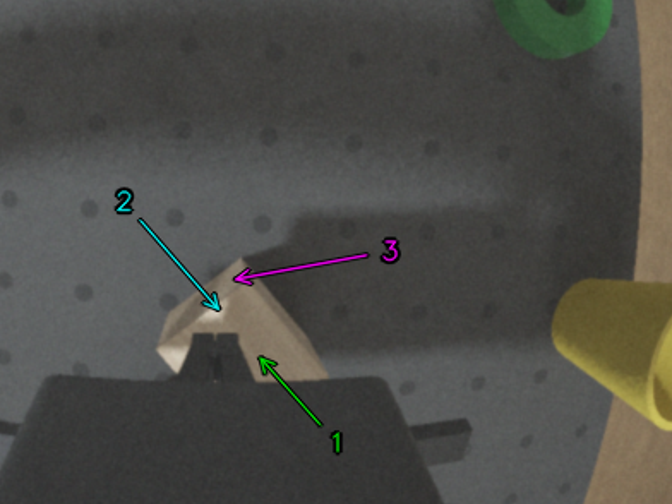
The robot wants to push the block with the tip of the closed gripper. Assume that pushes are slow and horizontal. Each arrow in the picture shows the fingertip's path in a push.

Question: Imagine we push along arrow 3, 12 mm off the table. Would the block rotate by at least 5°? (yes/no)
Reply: yes
